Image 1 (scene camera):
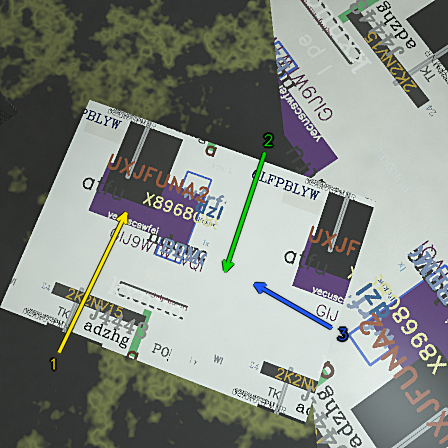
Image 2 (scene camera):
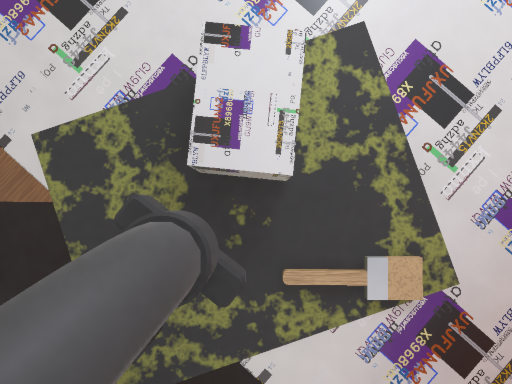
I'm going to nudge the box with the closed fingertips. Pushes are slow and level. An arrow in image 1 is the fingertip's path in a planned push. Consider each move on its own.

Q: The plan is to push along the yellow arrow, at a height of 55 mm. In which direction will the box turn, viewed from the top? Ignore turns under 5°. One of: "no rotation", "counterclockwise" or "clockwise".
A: clockwise

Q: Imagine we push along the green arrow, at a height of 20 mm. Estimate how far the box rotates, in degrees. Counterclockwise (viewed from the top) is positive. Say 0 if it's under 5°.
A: -33
